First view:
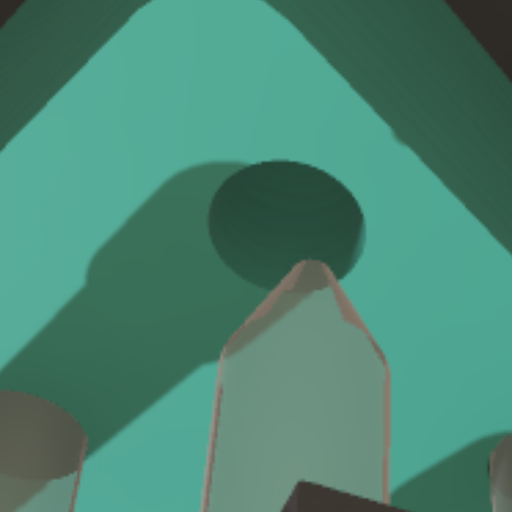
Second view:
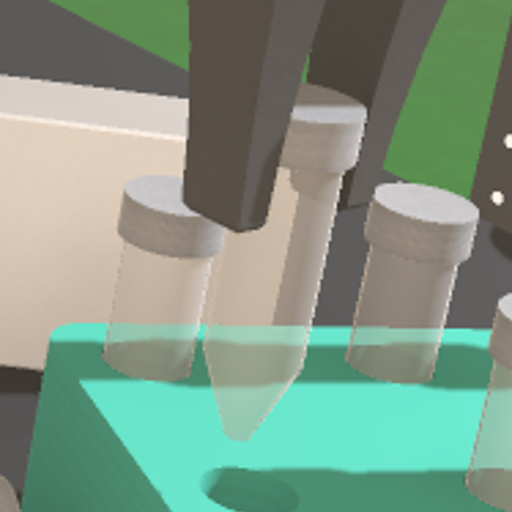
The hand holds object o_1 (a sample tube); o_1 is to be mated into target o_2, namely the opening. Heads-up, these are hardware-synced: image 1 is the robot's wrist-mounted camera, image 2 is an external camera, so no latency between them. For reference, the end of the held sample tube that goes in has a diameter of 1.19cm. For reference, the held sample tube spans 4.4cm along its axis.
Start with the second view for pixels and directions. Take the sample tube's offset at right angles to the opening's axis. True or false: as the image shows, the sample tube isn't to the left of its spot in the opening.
False
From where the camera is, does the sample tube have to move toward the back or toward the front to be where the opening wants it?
back
